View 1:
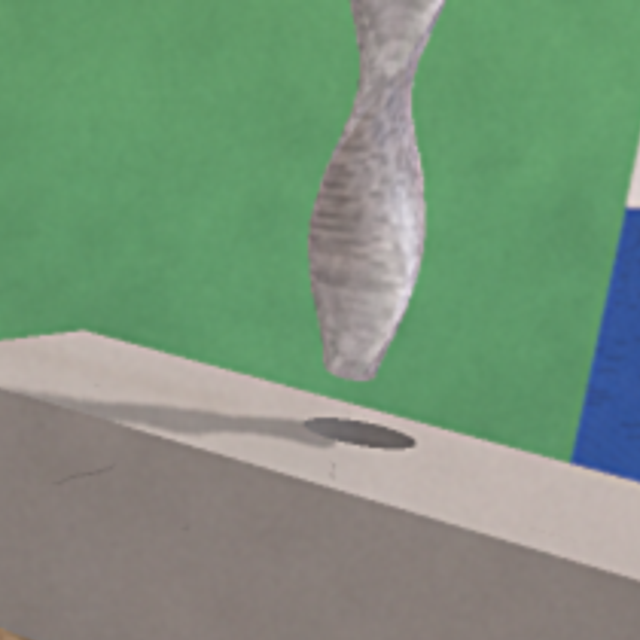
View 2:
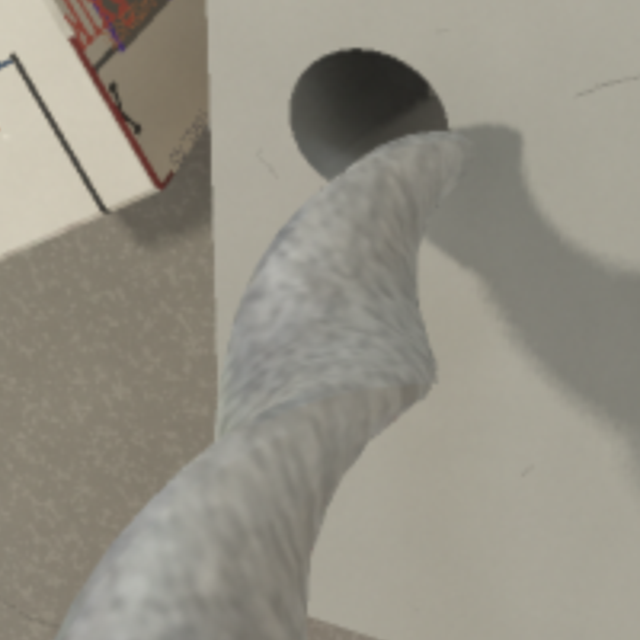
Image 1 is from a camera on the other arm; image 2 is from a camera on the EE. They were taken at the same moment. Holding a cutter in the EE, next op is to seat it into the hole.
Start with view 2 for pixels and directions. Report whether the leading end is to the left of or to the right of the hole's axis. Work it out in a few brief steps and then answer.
Leading end at [402, 175], hole at [366, 124]
Gap along the axis ≈ 7.7 mm
Pushed straight in, it lands at [422, 140]
Its miss has a component of 57.7 px to the right
Scale that way ≈ 12.46 px/mm
Offset = 57.7 / 12.46 = 4.6 mm
Answer: Right

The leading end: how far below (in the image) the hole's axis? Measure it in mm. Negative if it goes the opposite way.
0.4

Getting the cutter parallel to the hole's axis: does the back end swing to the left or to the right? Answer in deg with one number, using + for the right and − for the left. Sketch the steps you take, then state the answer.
Leading end at [402, 175]
30 mm back along its center line: [310, 401]
If it were straight, that would be at [293, 368]
The difference has a component of 19.5 px to the right
At about 17.38 px/mm, that's 19.5 / 17.38 = 1.1 mm
Its back end leans asin(1.1 / 30) = 2° that way, so its leading end points to the left
Answer: -2

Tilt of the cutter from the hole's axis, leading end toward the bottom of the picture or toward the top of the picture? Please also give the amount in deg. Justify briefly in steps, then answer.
Leading end at [402, 175]
30 mm back along its center line: [310, 401]
If it were straight, that would be at [293, 368]
The difference has a component of 27.5 px toward the bottom of the picture
At about 14.98 px/mm, that's 27.5 / 14.98 = 1.8 mm
Its back end leans asin(1.8 / 30) = 3° that way, so its leading end points toward the top of the picture
Answer: Up, 3°
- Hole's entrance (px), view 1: [359, 433]
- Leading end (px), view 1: [349, 369]
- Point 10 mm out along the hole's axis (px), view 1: [377, 347]
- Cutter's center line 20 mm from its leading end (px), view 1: [372, 185]
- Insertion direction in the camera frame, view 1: [-0.14, 0.91, 0.39]
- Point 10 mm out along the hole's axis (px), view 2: [336, 168]
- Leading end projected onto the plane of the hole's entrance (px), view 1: [336, 436]
